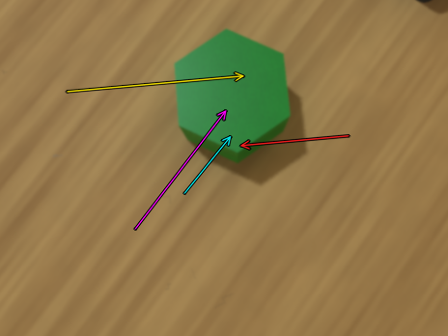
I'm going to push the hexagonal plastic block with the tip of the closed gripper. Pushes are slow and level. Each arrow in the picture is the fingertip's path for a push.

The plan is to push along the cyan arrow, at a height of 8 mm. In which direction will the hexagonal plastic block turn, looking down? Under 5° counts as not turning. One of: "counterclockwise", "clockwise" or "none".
counterclockwise

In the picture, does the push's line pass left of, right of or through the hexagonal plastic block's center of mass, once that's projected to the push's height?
Right of it

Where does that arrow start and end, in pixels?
From [184, 193] to [230, 136]
